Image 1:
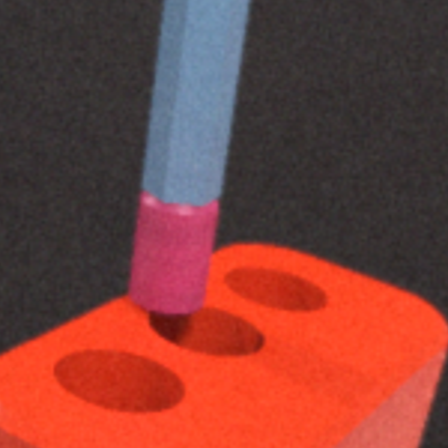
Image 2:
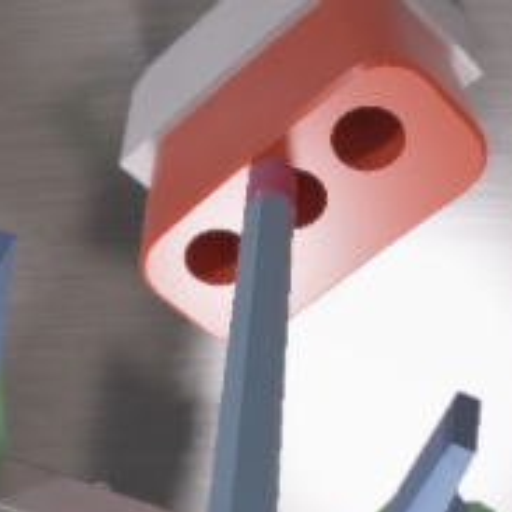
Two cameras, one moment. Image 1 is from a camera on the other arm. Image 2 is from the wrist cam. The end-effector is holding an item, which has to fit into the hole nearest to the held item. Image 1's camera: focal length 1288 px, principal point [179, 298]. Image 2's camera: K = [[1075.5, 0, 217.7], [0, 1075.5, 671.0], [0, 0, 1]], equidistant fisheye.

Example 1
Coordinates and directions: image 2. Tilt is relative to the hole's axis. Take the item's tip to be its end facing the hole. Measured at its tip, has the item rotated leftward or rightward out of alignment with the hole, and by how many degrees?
Rightward, 4°

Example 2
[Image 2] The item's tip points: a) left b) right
b

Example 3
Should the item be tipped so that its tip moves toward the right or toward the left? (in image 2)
Its tip should move toward the left.

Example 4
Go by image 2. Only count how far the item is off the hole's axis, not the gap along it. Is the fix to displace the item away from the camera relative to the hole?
Yes

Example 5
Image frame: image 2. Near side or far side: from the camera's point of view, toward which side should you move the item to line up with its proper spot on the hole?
Far side

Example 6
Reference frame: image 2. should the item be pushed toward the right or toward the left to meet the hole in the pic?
toward the right

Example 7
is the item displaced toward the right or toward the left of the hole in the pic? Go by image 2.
toward the left

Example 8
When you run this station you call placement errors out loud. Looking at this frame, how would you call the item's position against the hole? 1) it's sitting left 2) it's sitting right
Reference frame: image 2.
1
